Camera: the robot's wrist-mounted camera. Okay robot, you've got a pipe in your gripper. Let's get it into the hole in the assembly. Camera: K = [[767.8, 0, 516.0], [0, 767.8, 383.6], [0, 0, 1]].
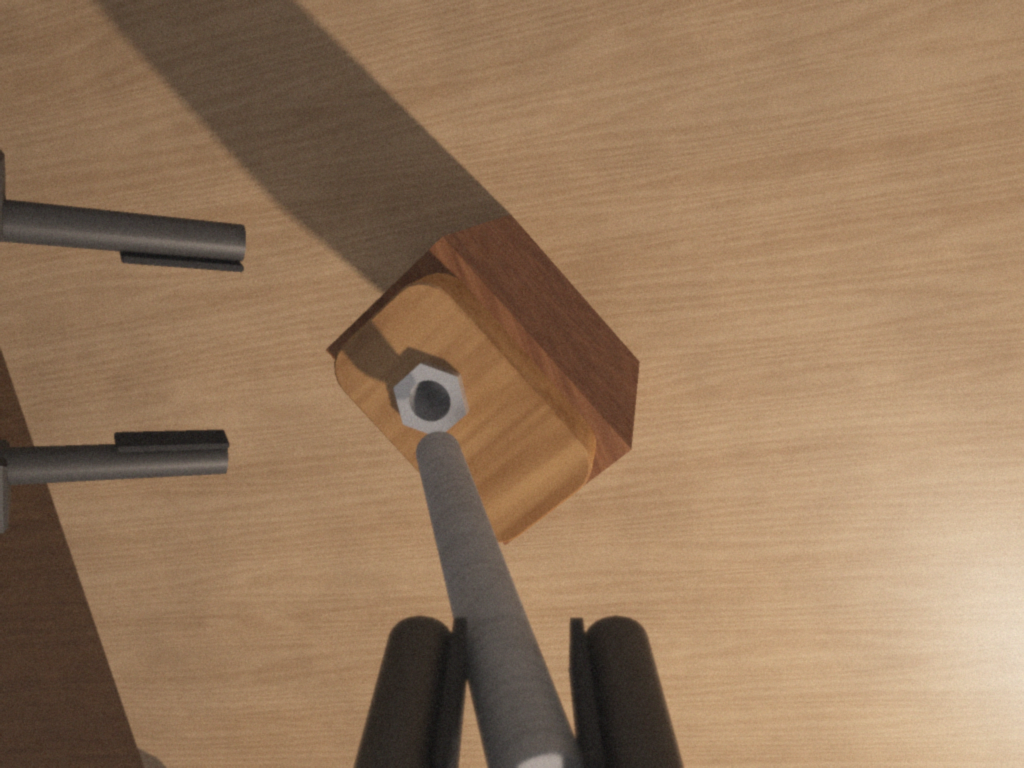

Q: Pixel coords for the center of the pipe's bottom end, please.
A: (438, 452)
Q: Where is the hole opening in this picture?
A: (429, 401)
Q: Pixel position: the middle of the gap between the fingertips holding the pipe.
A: (518, 643)
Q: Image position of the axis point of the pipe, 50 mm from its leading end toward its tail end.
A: (463, 534)
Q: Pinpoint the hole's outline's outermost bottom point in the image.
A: (430, 421)
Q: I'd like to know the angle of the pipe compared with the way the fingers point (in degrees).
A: 12 degrees
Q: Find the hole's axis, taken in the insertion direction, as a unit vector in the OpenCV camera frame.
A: [0.17, -0.27, 0.95]
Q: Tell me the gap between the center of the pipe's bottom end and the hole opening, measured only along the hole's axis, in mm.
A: 15.2 mm
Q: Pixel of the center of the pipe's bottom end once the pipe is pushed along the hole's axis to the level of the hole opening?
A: (452, 434)
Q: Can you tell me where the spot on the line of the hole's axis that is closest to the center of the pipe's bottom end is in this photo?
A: (414, 417)
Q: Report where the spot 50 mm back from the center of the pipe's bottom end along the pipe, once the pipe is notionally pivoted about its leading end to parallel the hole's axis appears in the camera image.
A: (374, 534)
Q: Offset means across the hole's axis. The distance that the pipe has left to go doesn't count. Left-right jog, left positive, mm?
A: 6.6 mm
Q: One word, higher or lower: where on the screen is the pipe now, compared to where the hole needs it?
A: lower
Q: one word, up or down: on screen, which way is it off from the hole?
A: down
